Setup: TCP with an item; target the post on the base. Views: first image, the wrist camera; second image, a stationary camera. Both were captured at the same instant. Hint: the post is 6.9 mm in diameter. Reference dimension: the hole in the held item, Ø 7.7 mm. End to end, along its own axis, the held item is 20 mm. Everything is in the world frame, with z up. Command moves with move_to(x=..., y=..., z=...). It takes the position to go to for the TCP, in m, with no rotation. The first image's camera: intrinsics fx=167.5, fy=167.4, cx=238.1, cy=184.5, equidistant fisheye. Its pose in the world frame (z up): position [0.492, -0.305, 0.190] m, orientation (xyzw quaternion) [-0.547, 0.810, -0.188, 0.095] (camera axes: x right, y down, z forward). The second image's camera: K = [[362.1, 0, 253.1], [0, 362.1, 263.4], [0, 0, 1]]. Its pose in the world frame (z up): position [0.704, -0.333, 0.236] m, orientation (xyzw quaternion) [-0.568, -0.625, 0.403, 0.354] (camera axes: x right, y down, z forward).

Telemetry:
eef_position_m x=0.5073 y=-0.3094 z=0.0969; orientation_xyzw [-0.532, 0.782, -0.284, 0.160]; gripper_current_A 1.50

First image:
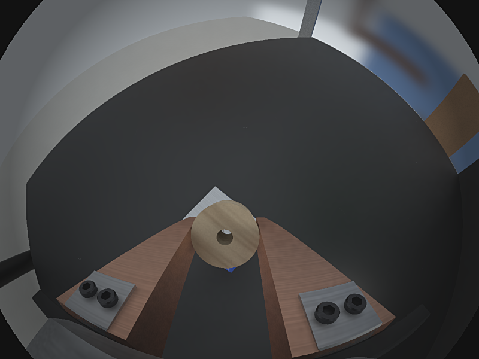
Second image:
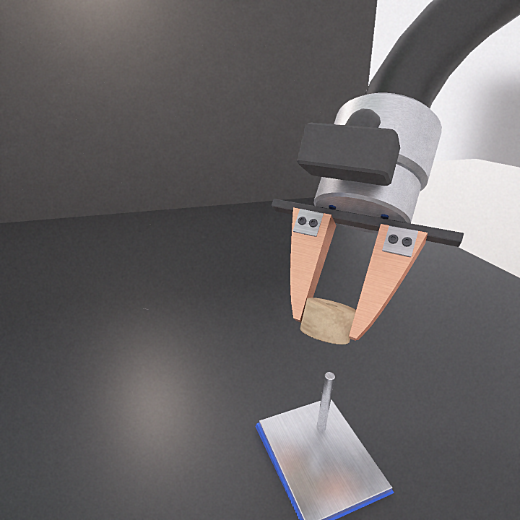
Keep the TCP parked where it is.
move_to(x=0.5073, y=-0.3094, z=0.0969)

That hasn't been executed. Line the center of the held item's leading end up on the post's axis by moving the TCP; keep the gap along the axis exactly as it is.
move_to(x=0.5139, y=-0.3029, z=0.0961)
